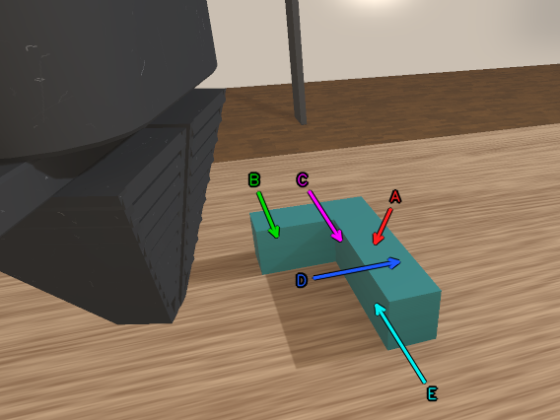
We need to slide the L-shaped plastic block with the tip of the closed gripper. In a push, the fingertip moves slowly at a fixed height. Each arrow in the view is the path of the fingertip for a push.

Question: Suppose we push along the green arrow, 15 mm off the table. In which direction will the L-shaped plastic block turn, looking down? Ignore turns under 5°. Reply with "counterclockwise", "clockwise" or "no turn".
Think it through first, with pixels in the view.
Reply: The push goes from [258, 192] to [276, 236].
In the view, it goes mostly down.
The center of mass is at [348, 254]. Projected to the push's height, it's at [347, 247].
The push's line passes left of the center of mass.
Pushing down, left of the center of mass, turns it counterclockwise.
Answer: counterclockwise
